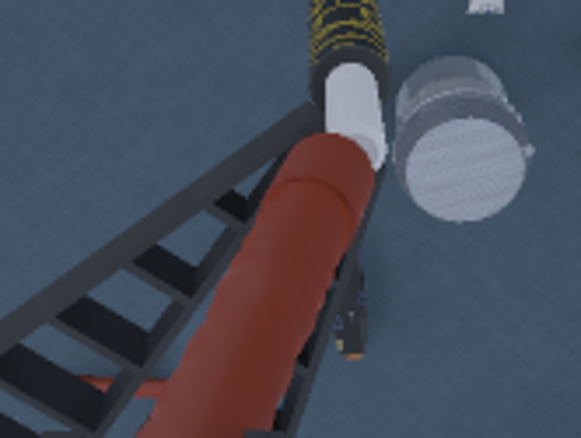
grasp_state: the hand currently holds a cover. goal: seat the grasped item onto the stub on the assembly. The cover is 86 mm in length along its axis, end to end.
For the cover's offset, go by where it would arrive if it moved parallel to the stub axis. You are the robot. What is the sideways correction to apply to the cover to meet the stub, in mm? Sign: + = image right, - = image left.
+4.2 mm

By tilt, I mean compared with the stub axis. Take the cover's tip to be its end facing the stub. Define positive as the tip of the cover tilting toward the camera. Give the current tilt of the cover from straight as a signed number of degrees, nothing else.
-2

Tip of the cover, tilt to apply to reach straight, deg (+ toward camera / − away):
2°

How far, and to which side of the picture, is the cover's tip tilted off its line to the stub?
11° to the right

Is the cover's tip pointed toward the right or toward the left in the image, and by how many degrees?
Toward the right, 11°
